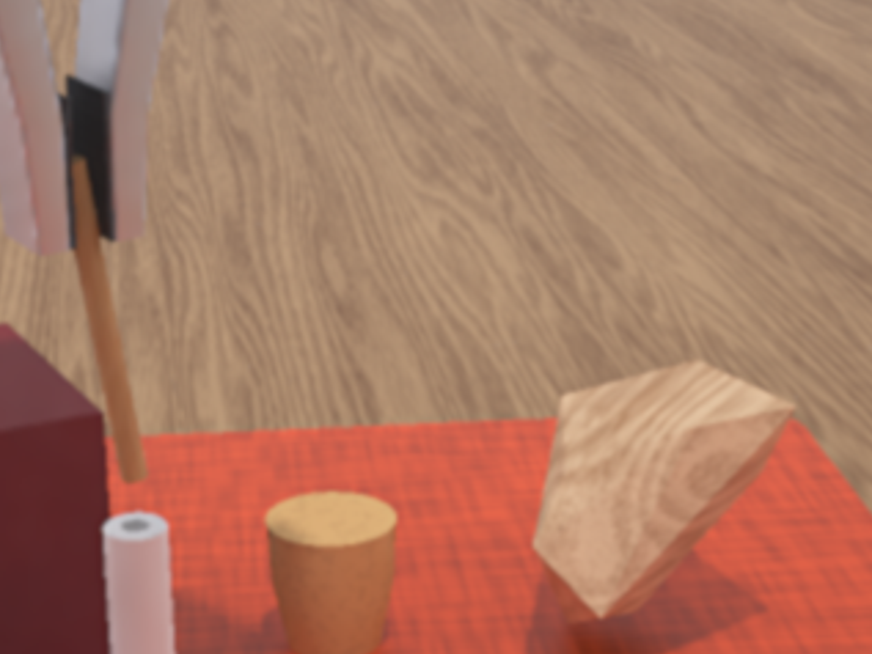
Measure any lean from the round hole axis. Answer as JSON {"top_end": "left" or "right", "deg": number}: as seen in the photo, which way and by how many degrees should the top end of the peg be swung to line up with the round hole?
{"top_end": "right", "deg": 8}
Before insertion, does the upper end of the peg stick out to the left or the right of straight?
left
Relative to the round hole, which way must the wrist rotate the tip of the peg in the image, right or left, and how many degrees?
Left, 8 degrees
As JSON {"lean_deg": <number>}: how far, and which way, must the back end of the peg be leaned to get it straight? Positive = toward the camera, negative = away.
{"lean_deg": -3}
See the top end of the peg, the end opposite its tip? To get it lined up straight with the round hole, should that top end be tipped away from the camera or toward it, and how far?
Away from the camera, 3 degrees.
